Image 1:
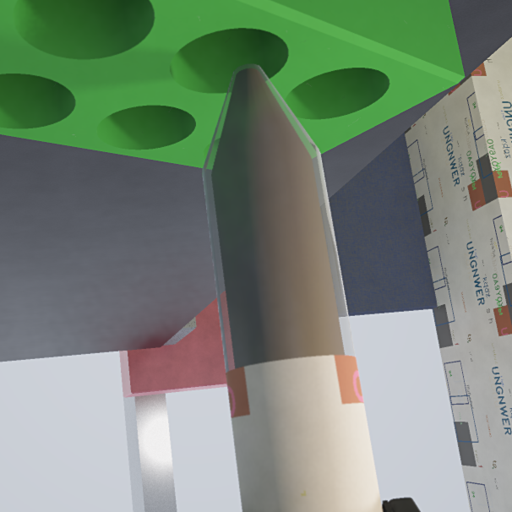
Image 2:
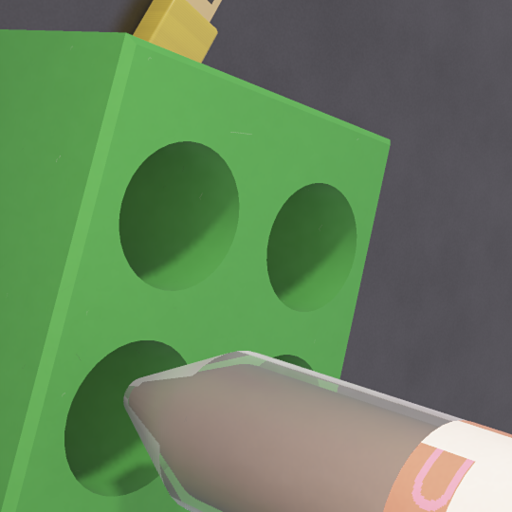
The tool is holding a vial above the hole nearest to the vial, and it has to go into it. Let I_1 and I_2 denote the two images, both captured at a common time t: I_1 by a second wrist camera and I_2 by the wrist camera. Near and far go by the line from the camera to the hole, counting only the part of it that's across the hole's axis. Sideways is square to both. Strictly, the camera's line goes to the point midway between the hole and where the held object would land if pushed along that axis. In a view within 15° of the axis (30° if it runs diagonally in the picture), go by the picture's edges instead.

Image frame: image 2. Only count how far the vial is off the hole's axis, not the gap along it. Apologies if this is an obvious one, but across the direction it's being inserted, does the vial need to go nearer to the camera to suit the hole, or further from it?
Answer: further
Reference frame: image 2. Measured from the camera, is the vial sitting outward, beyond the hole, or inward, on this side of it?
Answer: Inward
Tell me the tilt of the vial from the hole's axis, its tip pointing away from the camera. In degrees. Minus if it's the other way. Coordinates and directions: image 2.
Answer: 2
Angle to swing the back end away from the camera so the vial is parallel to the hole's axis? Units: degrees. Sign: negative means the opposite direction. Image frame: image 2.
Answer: 2
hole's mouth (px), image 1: (229, 63)
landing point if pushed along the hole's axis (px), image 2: (133, 393)
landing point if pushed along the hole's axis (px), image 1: (246, 65)
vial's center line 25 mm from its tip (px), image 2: (236, 434)
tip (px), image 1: (247, 72)
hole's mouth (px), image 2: (133, 417)
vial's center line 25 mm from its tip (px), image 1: (262, 174)
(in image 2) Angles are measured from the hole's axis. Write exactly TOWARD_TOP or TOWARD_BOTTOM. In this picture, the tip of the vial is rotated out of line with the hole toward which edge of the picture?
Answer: TOWARD_TOP
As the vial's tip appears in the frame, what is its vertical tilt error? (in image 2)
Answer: Tip tilted up
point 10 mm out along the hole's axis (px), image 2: (172, 430)
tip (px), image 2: (139, 396)
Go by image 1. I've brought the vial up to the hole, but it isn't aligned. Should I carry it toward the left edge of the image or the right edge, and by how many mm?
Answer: The left edge, 3.8 mm
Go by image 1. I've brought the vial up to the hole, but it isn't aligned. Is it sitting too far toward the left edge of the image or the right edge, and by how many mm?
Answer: The right edge, 3.8 mm
